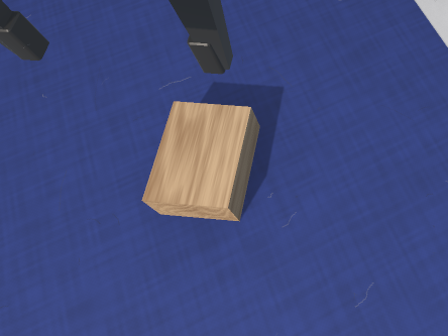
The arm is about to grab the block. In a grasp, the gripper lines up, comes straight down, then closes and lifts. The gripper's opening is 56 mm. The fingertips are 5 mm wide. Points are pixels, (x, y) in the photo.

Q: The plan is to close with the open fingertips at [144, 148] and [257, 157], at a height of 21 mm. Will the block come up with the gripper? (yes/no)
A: yes
